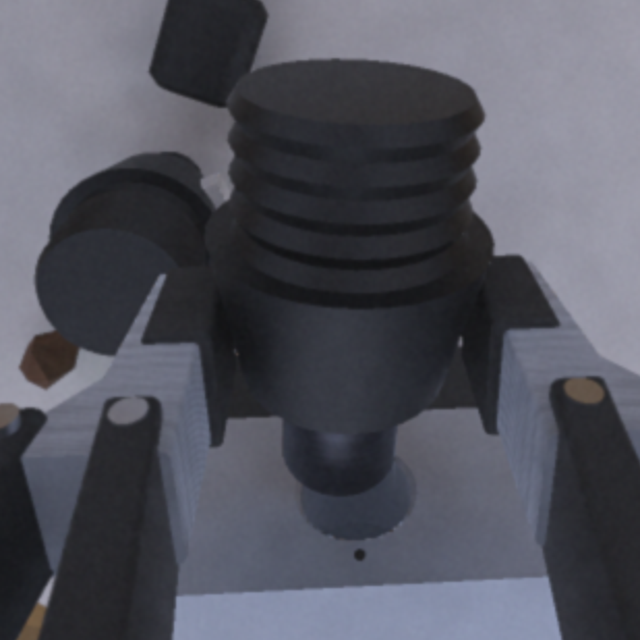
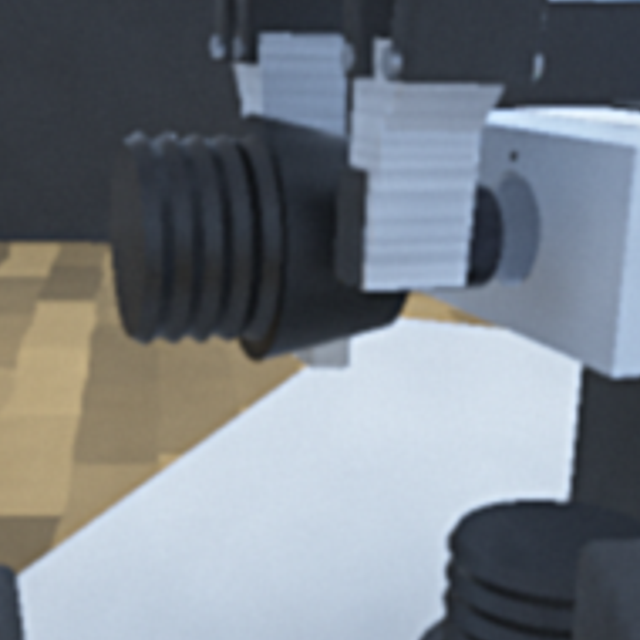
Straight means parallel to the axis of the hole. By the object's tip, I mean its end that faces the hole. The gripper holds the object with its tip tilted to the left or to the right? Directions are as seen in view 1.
The tip is tilted to the left.
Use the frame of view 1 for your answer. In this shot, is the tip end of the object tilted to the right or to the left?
It's tilted to the left.
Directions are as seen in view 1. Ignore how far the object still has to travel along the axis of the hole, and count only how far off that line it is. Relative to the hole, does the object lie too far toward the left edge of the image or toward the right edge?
It lies too far toward the left edge.
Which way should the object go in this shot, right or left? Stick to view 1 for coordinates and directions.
It should go right.
